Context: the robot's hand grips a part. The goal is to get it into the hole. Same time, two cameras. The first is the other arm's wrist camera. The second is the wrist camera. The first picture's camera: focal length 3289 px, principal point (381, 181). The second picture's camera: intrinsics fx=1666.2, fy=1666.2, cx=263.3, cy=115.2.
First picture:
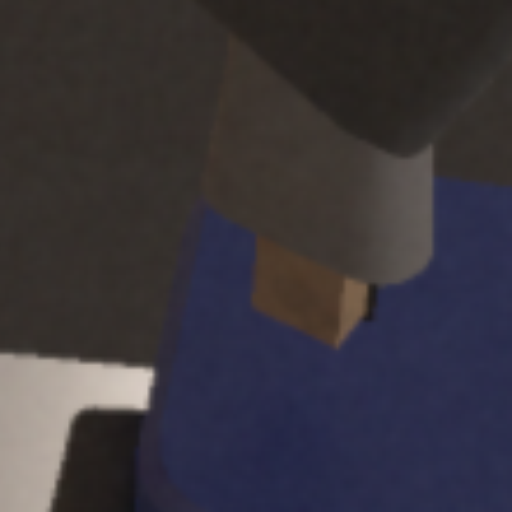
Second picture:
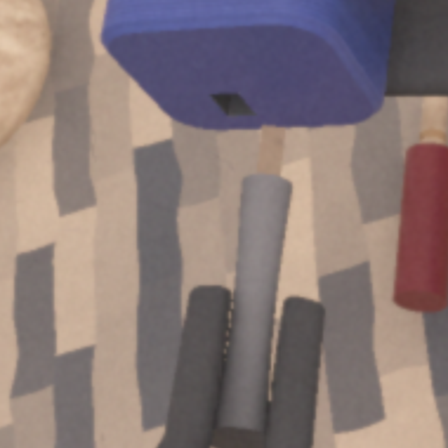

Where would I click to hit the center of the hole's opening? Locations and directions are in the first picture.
(320, 287)
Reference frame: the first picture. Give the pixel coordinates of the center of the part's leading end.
(307, 312)
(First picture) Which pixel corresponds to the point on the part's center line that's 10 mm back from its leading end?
(322, 153)
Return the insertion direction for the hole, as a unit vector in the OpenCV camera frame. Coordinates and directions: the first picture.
[-0.08, 0.70, 0.71]
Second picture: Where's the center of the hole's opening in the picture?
(232, 104)
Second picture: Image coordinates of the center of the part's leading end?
(272, 135)
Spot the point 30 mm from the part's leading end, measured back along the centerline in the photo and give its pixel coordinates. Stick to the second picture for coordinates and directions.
(239, 437)
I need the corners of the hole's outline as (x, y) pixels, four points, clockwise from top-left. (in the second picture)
(209, 94), (237, 93), (255, 114), (228, 115)
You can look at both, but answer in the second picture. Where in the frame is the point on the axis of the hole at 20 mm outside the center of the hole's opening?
(204, 295)
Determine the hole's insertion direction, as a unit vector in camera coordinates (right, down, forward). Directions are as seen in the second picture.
[0.13, -0.90, 0.41]
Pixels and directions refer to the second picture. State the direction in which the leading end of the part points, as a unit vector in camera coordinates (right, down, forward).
[0.10, -0.90, 0.42]
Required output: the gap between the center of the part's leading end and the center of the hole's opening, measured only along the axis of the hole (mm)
3.4 mm
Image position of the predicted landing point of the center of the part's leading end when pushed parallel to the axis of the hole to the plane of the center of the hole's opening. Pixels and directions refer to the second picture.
(277, 103)
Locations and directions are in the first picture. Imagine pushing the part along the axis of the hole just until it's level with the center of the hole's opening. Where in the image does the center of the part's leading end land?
(302, 363)
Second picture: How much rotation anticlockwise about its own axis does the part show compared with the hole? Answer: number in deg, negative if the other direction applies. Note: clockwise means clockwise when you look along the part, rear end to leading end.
-23.4
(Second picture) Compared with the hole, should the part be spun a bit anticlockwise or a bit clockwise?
anticlockwise
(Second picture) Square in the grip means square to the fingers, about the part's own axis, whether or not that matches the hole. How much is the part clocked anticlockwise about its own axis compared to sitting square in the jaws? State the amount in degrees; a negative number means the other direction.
0.0
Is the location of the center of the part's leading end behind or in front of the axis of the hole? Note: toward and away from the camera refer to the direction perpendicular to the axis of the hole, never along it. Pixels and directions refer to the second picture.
In front
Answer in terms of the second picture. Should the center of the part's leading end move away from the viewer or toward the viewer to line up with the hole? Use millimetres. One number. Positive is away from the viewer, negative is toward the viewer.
+1.7
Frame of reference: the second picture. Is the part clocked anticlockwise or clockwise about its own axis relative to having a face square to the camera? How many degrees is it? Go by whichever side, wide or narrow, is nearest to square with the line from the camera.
Clockwise, 0.3°
